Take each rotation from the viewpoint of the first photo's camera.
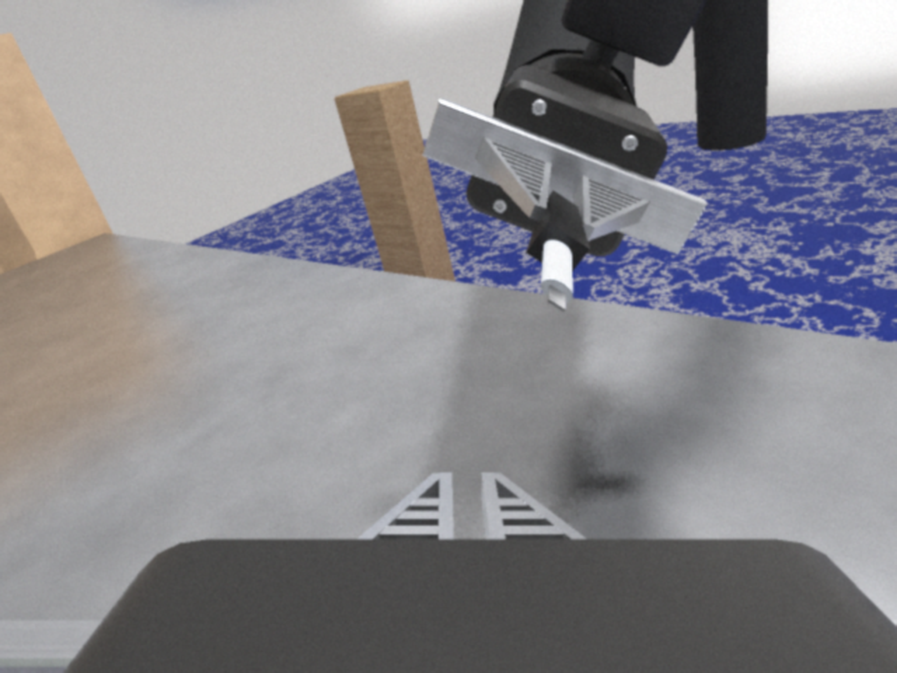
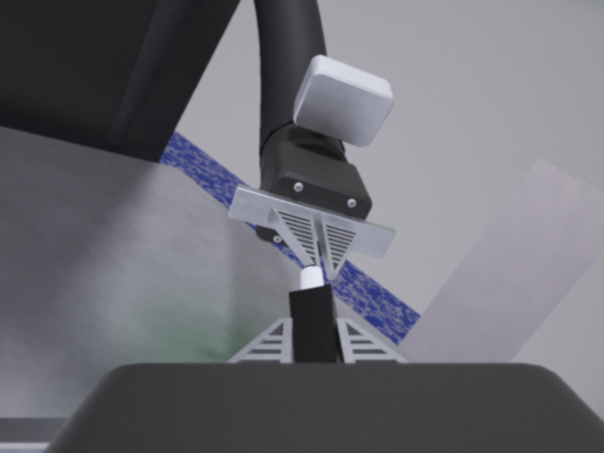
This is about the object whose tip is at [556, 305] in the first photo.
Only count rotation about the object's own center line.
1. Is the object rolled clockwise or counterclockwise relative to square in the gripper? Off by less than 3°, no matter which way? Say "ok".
clockwise

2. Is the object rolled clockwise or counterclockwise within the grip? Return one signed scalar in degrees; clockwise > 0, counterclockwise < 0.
12
